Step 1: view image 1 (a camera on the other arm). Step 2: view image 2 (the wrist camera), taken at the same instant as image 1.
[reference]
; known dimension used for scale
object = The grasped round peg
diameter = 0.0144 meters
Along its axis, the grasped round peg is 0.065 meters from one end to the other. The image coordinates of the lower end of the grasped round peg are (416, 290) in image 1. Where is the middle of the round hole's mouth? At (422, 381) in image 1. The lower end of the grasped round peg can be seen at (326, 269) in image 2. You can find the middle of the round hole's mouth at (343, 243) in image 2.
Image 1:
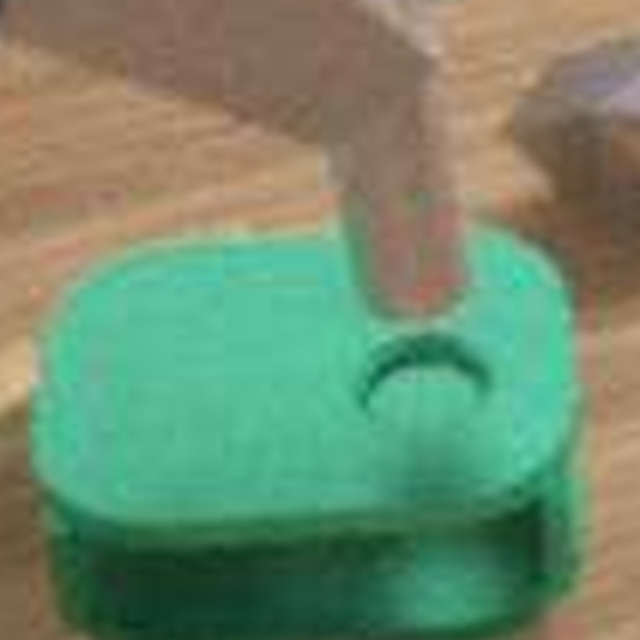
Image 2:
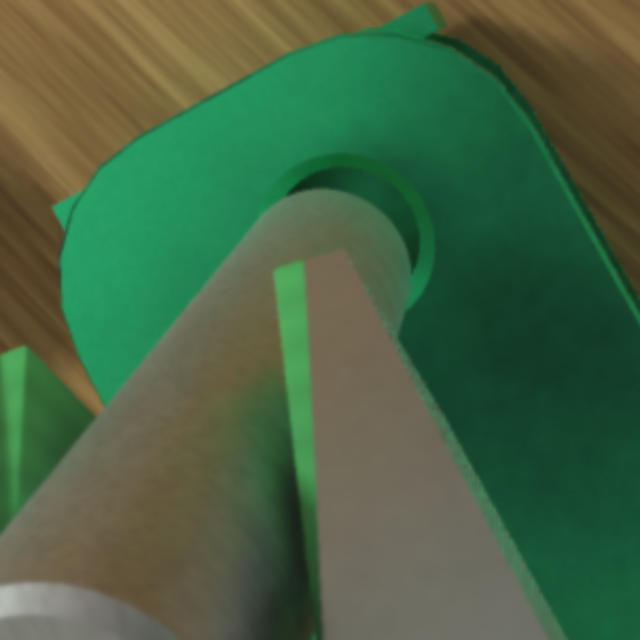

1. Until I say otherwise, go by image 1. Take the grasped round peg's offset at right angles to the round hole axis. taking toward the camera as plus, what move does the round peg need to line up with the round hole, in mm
-1.1 mm

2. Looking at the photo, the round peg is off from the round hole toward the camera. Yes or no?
Yes

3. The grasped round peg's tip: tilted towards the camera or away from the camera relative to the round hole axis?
Towards

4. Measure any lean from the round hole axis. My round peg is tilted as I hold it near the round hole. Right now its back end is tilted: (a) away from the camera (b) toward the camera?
a

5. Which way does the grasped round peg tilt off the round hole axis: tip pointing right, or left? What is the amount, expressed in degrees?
4° right

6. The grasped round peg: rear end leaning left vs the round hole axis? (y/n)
Yes

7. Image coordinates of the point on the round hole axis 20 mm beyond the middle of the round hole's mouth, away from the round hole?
(410, 261)

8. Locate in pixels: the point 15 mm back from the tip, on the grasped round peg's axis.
(398, 193)

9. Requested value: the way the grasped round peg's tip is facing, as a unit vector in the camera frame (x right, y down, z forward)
[0.07, 0.76, 0.64]

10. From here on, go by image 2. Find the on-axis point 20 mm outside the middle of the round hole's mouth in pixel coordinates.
(310, 289)

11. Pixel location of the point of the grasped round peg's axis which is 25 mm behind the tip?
(270, 377)

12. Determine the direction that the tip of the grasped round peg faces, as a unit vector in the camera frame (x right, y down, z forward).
[0.25, -0.12, 0.96]

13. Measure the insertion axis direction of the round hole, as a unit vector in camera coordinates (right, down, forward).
[0.24, -0.04, 0.97]

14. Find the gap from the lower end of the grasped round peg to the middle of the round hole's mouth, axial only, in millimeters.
16.2

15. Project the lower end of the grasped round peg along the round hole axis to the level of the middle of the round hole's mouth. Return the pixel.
(351, 234)

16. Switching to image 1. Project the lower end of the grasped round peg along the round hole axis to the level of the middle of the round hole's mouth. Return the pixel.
(425, 386)

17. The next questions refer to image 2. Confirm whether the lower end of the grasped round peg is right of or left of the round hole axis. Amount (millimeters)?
0.8 mm right

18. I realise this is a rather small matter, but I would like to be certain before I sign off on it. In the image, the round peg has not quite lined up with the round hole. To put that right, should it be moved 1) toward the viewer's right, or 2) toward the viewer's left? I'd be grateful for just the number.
2
